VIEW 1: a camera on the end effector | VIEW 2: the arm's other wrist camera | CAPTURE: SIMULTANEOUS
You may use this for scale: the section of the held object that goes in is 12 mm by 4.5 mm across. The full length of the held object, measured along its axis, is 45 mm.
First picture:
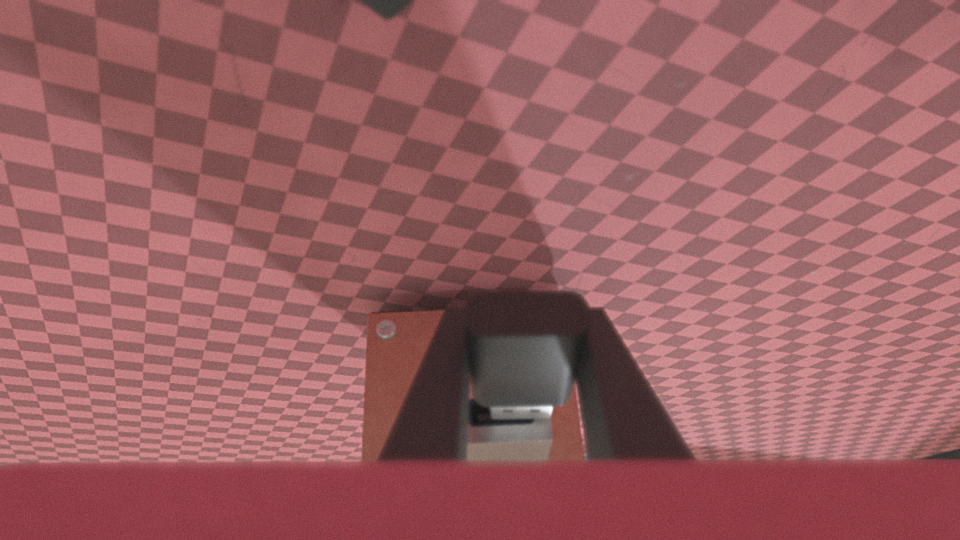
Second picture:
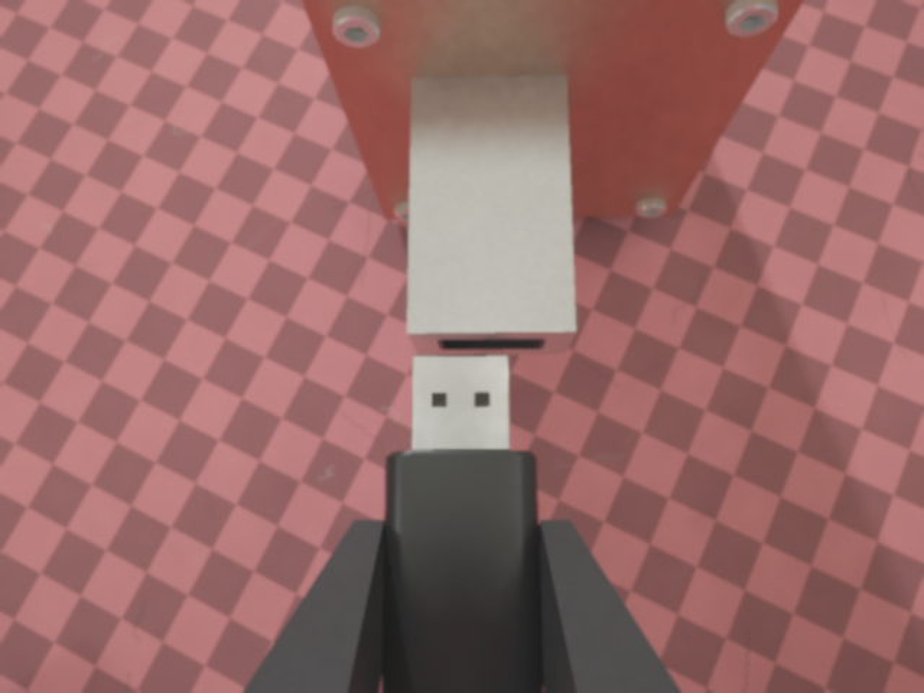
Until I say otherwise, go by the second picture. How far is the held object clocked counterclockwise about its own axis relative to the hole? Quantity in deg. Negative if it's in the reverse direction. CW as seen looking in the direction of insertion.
-2.6
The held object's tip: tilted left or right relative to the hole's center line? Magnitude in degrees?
Left, 0.4 deg
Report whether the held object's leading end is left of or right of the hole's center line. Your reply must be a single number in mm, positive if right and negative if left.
-4.0
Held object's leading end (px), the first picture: [520, 408]
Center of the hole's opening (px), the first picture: [501, 411]
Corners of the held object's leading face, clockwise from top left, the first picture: [491, 397], [549, 397], [550, 418], [491, 419]
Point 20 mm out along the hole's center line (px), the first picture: [501, 378]
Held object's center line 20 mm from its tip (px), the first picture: [522, 374]
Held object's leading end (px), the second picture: [460, 358]
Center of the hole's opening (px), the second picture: [491, 344]
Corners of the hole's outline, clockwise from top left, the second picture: [442, 340], [540, 339], [538, 347], [444, 348]
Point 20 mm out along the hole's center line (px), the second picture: [492, 503]
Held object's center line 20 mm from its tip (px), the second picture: [461, 518]
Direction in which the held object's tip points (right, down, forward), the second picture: [-0.01, -0.98, 0.22]
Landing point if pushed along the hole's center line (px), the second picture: [460, 344]
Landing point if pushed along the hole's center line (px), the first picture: [520, 410]
